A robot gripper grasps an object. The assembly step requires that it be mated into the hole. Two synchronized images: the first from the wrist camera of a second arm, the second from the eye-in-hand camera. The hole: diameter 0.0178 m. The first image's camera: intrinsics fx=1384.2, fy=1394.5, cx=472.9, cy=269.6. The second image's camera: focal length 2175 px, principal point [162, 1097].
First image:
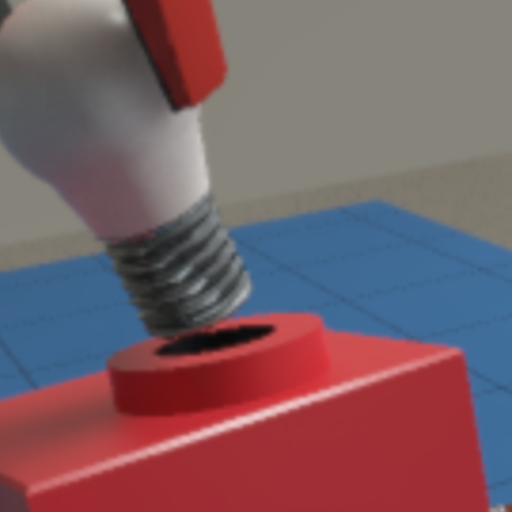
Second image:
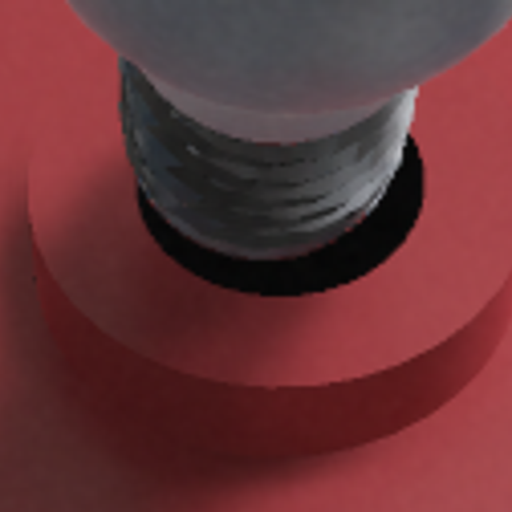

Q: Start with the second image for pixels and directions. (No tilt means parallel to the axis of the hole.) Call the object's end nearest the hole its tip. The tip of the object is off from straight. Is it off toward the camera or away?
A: away
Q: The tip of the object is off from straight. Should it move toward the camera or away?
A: toward
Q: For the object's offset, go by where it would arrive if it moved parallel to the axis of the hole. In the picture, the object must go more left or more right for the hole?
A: More right
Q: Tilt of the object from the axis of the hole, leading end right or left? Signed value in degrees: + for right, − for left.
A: -2.2
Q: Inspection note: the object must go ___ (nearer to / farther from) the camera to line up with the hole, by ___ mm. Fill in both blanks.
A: Farther from, 0.7 mm
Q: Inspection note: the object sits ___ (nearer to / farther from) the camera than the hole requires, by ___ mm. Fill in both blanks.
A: Nearer to, 0.7 mm
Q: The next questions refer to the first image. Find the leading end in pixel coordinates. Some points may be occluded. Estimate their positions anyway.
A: [199, 307]
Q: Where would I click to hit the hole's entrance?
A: [215, 340]
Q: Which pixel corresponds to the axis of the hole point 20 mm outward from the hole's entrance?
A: [188, 202]
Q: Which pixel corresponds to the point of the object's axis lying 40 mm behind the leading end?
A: [77, 53]
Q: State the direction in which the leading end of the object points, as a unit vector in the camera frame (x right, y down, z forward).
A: [0.30, 0.83, 0.47]
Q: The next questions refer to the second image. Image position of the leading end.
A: [262, 125]
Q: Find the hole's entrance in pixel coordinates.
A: [280, 181]
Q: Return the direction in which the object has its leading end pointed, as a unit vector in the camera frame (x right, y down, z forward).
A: [0.00, 0.00, 1.00]
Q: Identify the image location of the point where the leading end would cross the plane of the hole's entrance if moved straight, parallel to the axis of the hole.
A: [261, 189]
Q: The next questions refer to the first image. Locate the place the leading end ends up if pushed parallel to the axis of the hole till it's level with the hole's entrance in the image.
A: [206, 341]
